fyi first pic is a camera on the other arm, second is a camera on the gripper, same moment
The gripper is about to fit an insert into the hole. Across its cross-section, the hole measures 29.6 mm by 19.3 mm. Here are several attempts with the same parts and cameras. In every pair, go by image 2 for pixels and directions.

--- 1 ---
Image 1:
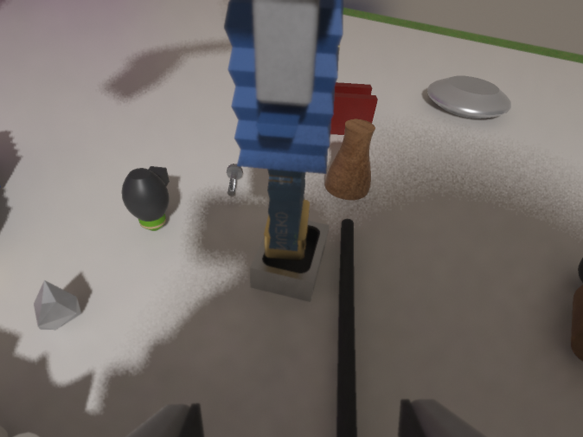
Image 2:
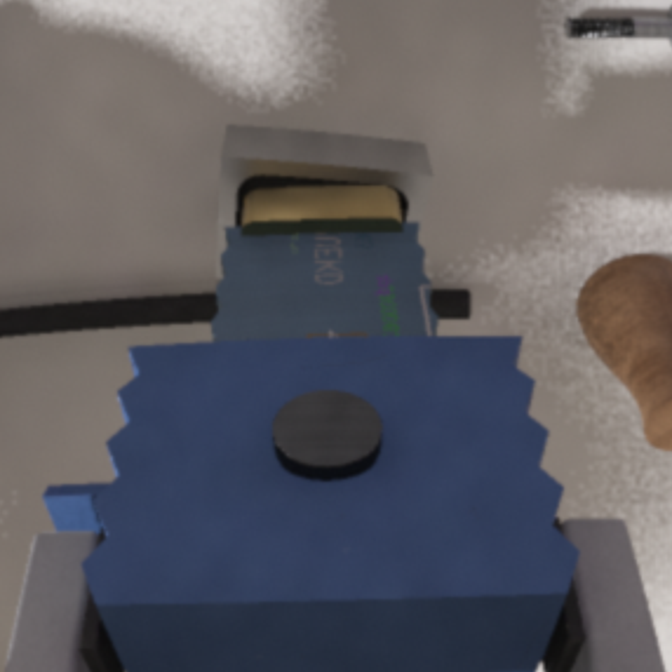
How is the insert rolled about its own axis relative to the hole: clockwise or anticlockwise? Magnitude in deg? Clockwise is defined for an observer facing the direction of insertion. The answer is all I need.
8 deg anticlockwise
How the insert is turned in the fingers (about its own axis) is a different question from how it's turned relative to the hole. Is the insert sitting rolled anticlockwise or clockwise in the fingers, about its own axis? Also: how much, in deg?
0 deg
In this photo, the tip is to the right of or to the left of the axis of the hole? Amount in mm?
0.5 mm right
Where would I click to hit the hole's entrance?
[319, 227]

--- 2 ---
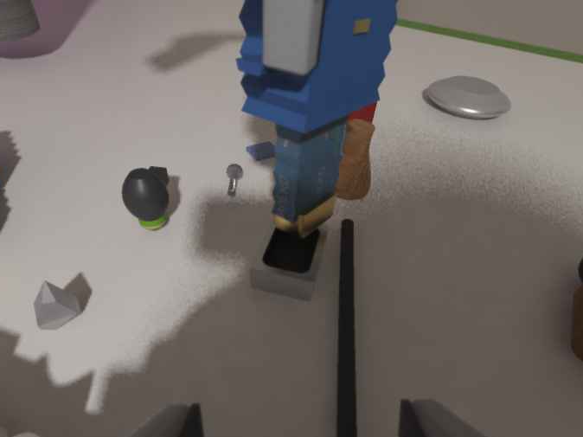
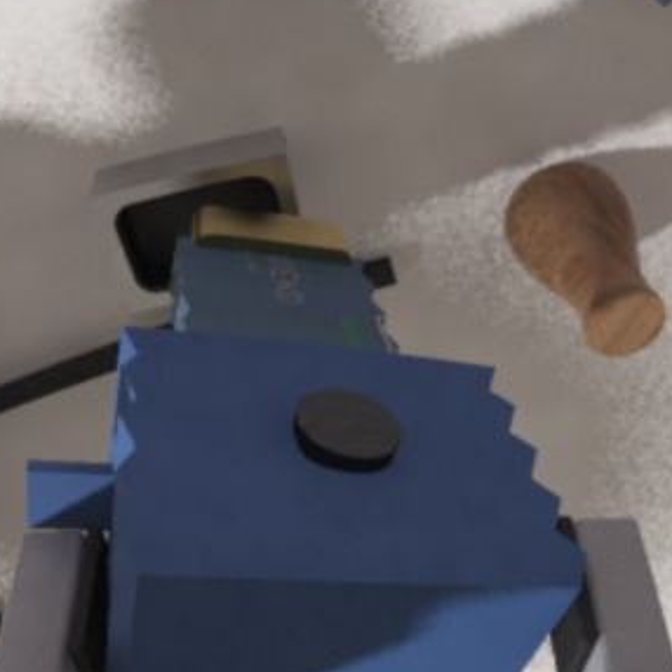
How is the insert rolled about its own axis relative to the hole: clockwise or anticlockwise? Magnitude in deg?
24 deg clockwise
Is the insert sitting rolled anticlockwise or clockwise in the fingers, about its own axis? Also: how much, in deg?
15 deg clockwise
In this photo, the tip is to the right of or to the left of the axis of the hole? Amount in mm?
11.0 mm right
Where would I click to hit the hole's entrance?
[202, 236]

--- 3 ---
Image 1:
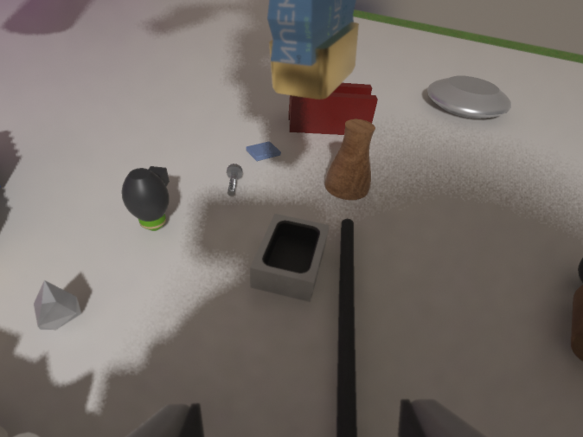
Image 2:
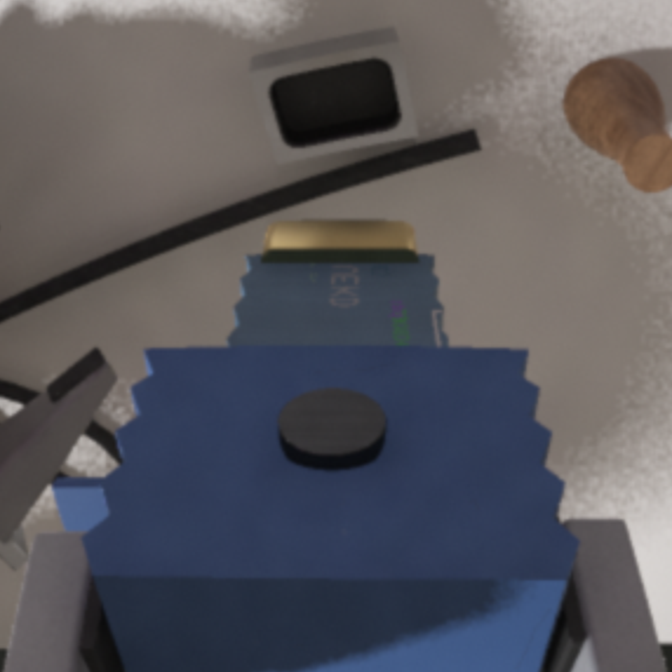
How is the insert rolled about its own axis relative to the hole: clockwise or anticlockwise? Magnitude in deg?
12 deg clockwise
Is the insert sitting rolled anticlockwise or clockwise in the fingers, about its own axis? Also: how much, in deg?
0 deg
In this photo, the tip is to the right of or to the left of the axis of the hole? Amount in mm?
1.0 mm left
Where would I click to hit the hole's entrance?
[335, 103]

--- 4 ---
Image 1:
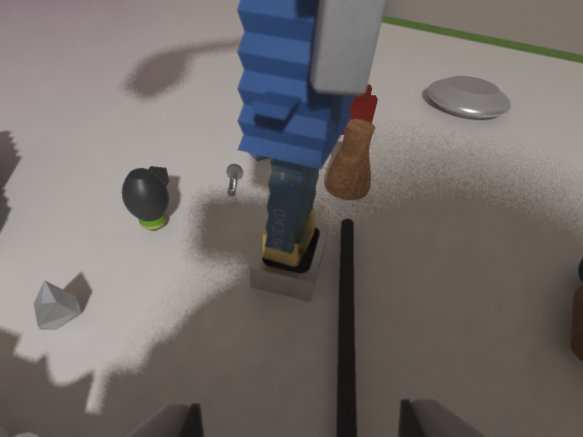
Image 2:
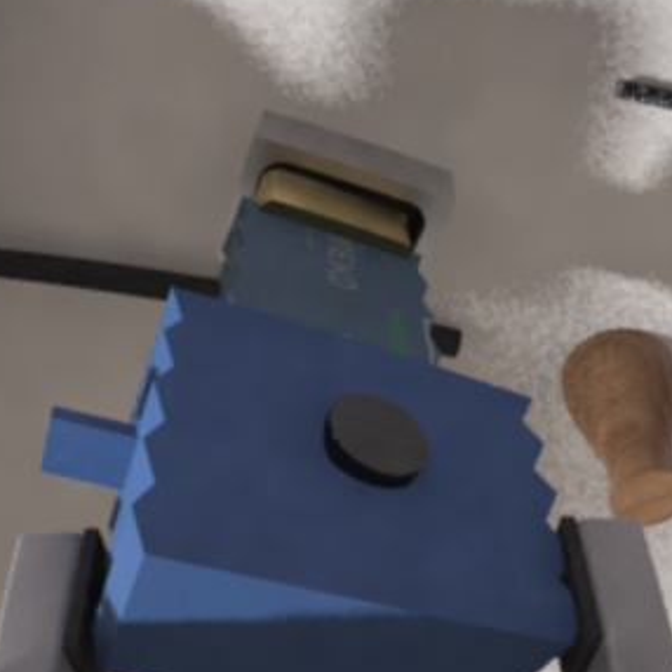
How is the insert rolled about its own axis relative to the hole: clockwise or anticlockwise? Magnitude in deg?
4 deg clockwise
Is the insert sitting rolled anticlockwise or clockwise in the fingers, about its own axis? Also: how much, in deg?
23 deg clockwise
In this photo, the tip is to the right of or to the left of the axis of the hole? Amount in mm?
2.0 mm left
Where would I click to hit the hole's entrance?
[332, 229]

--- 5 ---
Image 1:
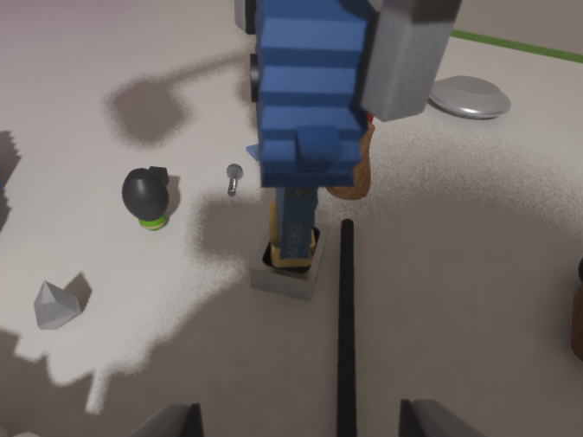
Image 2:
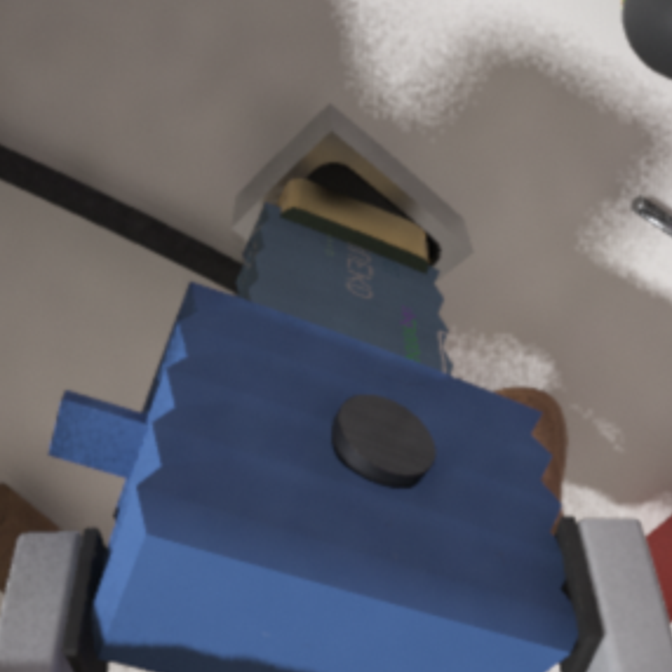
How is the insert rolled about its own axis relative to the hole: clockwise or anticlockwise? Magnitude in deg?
20 deg anticlockwise
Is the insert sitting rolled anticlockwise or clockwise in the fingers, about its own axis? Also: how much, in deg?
25 deg clockwise
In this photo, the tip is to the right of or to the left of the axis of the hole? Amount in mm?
2.2 mm left
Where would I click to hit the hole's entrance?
[354, 238]
